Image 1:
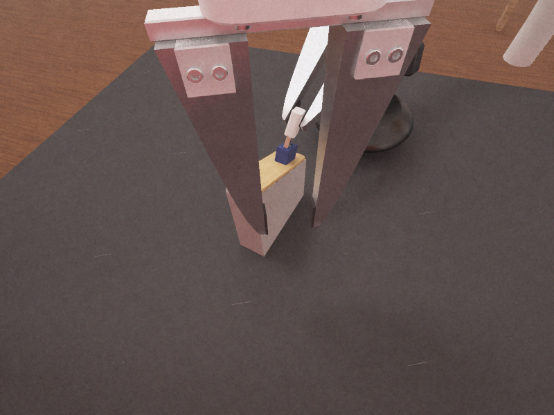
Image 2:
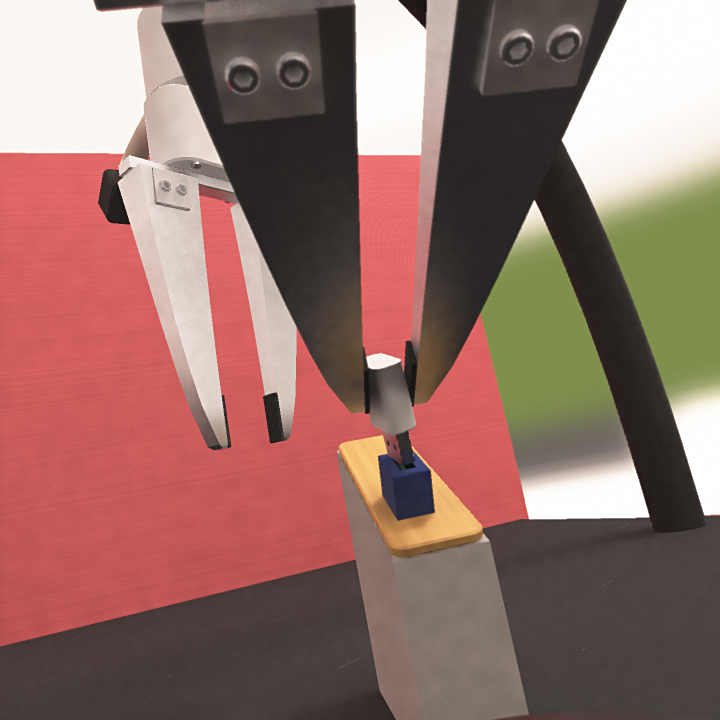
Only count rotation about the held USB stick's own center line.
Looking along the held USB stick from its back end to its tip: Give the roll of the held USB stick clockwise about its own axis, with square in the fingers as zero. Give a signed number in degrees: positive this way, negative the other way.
-17

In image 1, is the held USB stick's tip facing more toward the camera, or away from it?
away

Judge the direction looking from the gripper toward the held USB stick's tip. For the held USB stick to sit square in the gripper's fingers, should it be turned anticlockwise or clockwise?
clockwise

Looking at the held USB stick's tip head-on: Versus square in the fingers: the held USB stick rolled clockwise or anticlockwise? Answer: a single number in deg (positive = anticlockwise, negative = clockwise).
-17

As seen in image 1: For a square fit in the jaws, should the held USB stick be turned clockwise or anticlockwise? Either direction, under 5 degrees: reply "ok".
clockwise
